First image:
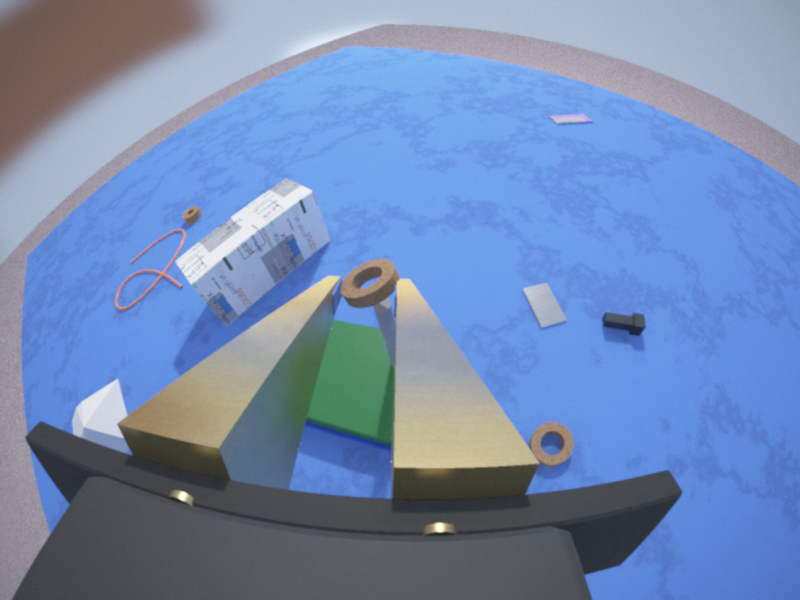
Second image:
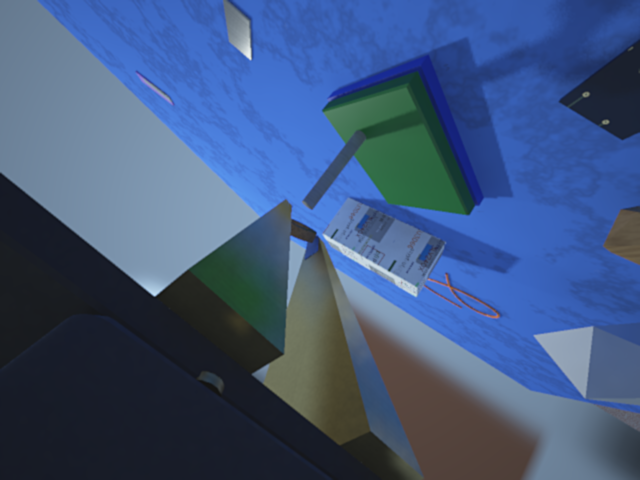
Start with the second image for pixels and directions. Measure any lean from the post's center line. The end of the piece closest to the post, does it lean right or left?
It leans left.
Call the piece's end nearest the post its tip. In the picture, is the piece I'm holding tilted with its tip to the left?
Yes
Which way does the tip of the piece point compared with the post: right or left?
Left
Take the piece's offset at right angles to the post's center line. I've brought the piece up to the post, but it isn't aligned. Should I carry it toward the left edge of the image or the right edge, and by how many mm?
The left edge, 2 mm
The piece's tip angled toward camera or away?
toward
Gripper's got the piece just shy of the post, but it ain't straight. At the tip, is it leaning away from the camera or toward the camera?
Toward
